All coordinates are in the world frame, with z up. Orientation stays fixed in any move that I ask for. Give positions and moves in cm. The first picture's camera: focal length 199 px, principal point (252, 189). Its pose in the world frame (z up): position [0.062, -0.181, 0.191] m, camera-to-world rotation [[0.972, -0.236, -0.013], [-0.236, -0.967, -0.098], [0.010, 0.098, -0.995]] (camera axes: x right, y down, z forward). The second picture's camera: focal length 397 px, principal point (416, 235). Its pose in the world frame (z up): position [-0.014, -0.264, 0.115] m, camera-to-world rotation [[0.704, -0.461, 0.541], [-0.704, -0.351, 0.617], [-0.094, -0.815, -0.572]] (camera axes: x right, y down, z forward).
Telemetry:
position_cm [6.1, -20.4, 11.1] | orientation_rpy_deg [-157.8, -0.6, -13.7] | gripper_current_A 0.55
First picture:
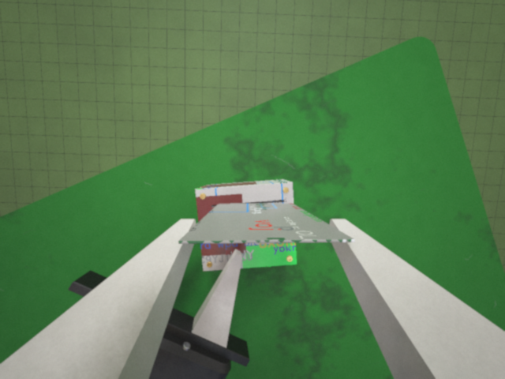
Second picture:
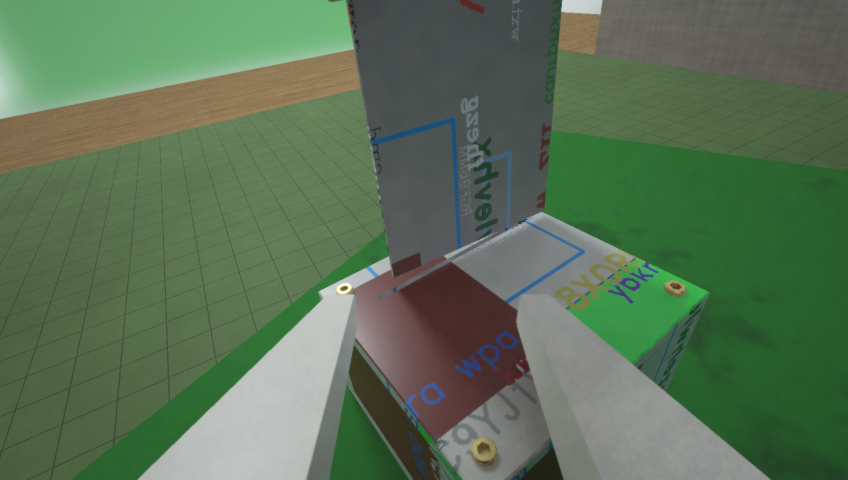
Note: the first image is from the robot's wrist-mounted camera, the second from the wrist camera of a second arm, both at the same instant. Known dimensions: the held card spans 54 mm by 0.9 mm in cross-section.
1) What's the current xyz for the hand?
[6.1, -20.4, 11.1]

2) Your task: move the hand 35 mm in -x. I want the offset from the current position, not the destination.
[-3.5, 0.0, 0.0]

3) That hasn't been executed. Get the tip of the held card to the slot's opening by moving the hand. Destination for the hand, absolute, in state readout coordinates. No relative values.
[5.6, -20.3, 10.9]
